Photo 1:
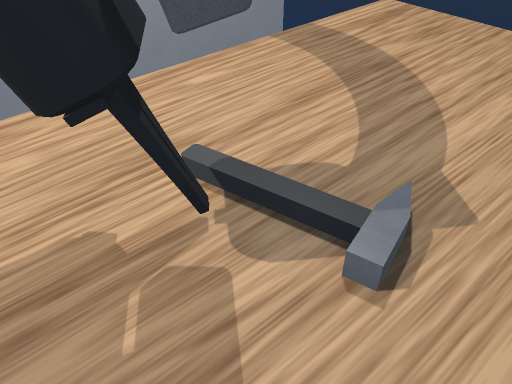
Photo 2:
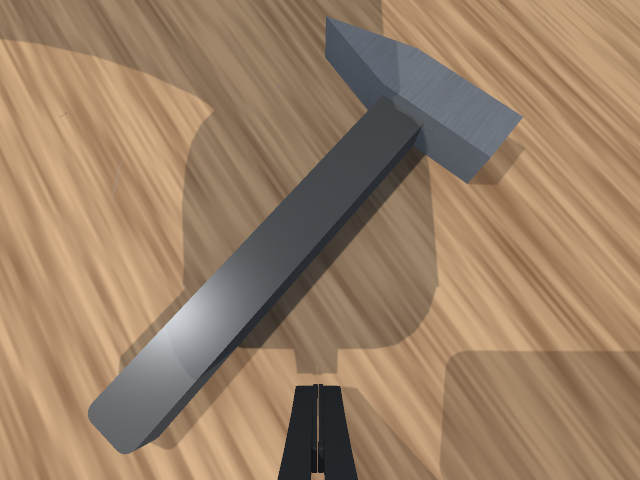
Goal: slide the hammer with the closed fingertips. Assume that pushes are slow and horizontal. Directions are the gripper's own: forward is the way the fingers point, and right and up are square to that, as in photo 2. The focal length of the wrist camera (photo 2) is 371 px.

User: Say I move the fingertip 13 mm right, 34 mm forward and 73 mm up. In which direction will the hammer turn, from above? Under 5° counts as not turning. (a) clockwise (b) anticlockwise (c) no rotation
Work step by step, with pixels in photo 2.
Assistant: The push goes from (318, 393) to (354, 168).
In photo 2, it goes mostly up.
The center of mass is at (408, 118).
The push's line passes left of the center of mass.
Pushing up, left of the center of mass, turns it clockwise.
Answer: a

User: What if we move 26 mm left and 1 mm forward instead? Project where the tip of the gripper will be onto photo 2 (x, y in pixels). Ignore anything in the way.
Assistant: (238, 390)

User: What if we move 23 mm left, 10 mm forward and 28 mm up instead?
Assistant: (249, 300)

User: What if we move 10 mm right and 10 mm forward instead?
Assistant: (347, 377)
